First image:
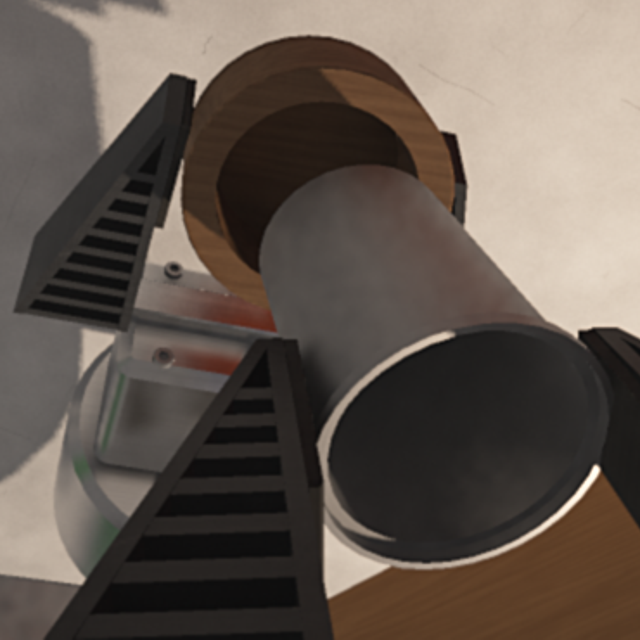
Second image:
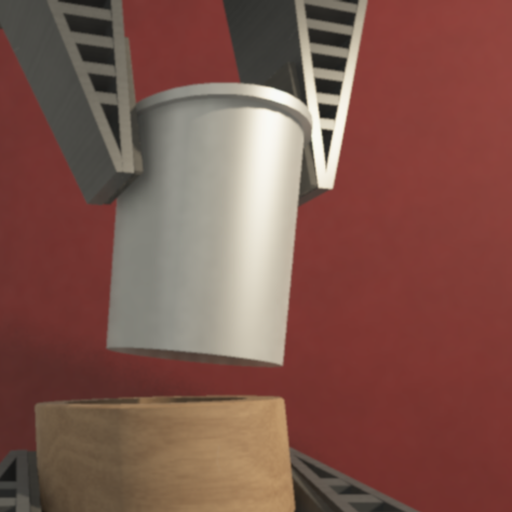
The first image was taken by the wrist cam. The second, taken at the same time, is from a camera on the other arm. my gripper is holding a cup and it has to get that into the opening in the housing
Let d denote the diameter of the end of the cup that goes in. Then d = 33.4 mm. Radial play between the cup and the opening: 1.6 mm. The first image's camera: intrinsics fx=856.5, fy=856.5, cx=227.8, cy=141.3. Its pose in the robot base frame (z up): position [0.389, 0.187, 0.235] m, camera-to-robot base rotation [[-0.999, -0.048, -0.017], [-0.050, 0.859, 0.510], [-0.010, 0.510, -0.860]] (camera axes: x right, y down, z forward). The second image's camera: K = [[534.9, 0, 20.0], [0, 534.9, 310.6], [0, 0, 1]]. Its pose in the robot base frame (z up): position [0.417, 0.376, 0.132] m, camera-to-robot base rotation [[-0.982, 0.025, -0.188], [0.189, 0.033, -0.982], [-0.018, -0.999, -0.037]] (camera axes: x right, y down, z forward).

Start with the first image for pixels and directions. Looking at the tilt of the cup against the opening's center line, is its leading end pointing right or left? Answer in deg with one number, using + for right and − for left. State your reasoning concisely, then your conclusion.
Leading end at (354, 252)
30 mm back along its center line: (415, 363)
If it were straight, that would be at (388, 353)
The difference has a component of 24.1 px right
At about 7.19 px/mm, that's 24.1 / 7.19 = 3.4 mm
Its rear end leans asin(3.4 / 30) = 7° that way, so its leading end points left
Answer: -7
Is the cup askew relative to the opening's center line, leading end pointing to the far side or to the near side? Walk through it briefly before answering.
If it were straight, the cup would be seen about 29° from end-on
It's seen about 36° from end-on
Its rear end leans 36 - 29 = 7° to the far side, so its leading end points to the near side
Answer: Near side
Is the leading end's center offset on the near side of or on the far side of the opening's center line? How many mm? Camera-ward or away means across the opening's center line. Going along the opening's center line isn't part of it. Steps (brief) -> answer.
The first image: leading end at (354, 252), opening at (317, 199)
The second image: leading end at (190, 357), opening at (152, 400)
Let g be the gap along the axis, d the offset away from the first image's camera, and s the offset to the right in the first image
s ≈ 3.5 mm
In the first image it looks 10.5 mm out along the axis: 0.43 g + 0.9 d - 0.02 s = 10.5
In the second image it looks 8.3 mm out along the axis: 1.0 g - 0.02 d + 0.02 s = 8.3
Solving: g = 8.4 mm, d = 7.7 mm
Answer: Far side, 7.7 mm
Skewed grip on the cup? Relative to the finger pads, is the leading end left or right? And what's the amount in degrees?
Left, 8°
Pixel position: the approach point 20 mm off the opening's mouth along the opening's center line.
(332, 251)
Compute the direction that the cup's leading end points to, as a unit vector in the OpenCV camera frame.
[-0.15, -0.41, 0.90]
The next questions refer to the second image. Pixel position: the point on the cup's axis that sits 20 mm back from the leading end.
(197, 260)
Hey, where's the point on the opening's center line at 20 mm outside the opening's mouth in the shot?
(146, 305)
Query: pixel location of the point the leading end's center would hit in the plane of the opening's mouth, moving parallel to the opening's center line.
(193, 399)
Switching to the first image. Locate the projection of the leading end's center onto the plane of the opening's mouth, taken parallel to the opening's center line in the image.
(347, 230)
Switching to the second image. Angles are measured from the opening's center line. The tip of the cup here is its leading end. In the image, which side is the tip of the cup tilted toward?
Left
